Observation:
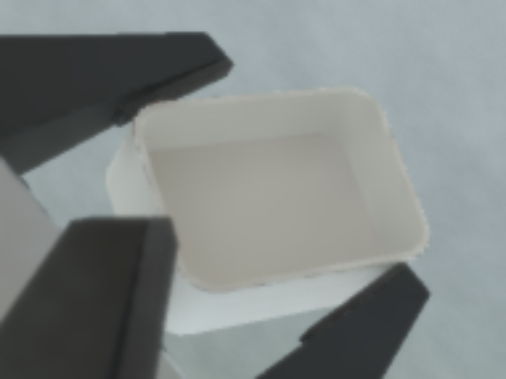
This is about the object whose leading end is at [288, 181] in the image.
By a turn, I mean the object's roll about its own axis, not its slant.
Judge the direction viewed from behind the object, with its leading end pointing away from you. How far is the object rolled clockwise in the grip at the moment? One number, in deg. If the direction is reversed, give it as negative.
-23
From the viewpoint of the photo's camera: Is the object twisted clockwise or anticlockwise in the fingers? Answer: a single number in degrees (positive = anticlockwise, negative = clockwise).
-23
